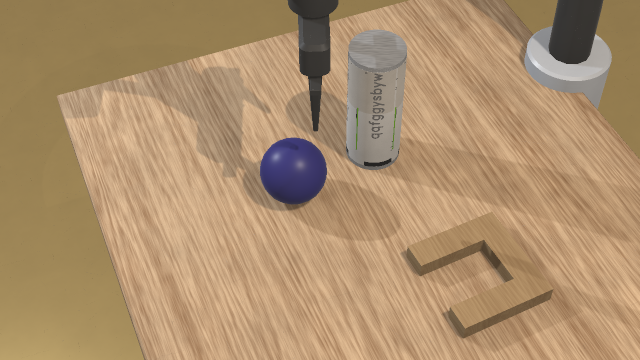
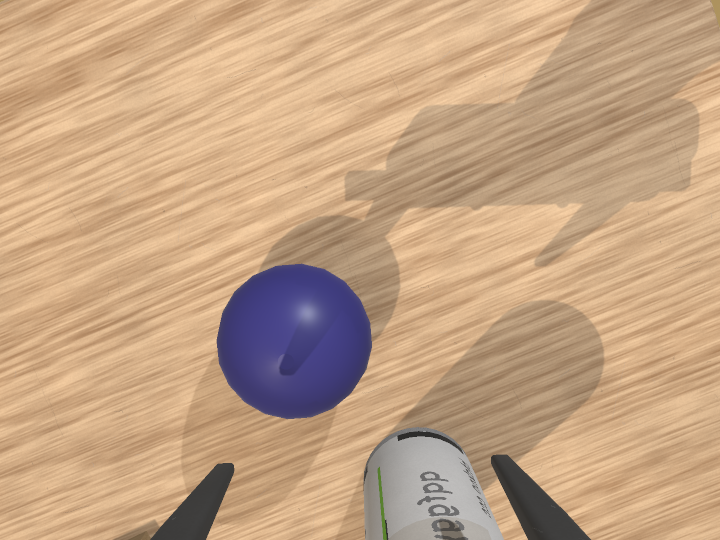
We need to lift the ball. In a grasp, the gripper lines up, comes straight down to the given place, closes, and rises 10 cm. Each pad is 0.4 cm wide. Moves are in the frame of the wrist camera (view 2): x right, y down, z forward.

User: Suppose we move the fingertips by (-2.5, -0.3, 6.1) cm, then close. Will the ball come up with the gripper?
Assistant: No.

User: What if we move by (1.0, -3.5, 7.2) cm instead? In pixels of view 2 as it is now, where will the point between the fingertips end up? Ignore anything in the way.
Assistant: (384, 321)

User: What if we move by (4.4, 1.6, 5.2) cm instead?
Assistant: (476, 459)

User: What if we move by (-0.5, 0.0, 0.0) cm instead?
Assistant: (346, 464)

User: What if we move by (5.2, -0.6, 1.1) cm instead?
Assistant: (527, 432)
